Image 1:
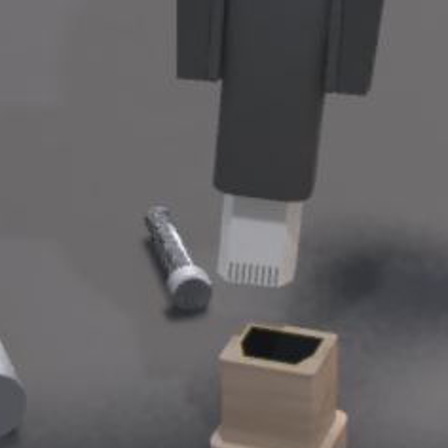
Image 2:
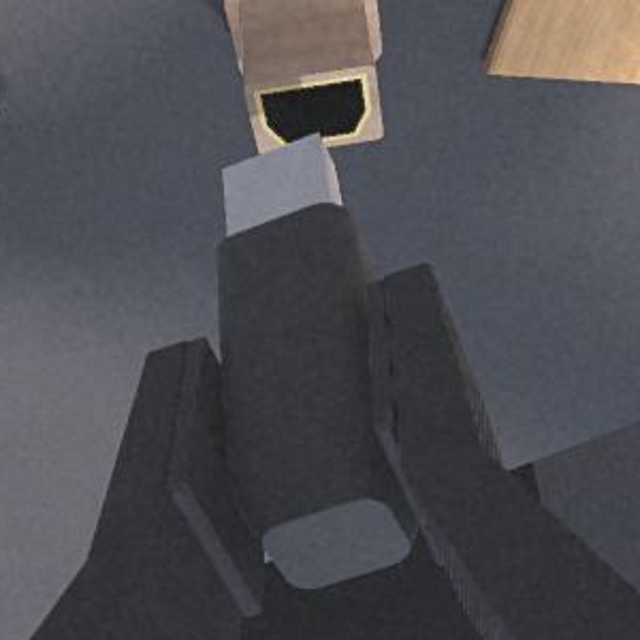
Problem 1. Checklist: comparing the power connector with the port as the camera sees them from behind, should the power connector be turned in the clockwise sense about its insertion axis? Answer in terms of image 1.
Yes
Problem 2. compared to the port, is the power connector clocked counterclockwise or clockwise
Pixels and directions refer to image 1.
counterclockwise
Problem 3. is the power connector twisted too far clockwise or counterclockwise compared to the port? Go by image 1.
counterclockwise
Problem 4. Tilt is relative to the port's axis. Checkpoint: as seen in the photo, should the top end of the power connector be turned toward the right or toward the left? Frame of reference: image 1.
left
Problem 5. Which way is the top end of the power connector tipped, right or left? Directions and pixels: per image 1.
It's tipped right.
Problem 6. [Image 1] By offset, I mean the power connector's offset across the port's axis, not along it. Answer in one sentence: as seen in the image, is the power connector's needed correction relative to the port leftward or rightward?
Its needed correction is rightward.
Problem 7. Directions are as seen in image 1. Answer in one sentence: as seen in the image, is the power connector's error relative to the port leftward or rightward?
Its error is leftward.
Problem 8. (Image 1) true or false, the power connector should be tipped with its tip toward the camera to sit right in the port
false
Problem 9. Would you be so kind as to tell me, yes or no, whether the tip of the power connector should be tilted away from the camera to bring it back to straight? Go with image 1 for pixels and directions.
Yes
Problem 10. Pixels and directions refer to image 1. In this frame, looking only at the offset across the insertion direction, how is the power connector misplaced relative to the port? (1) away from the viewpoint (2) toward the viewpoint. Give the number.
1
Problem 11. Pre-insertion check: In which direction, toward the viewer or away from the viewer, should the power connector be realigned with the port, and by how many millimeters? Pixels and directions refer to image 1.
Toward the viewer, 4 mm
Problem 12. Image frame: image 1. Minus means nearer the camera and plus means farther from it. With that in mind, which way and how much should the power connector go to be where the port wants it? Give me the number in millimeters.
-4 mm
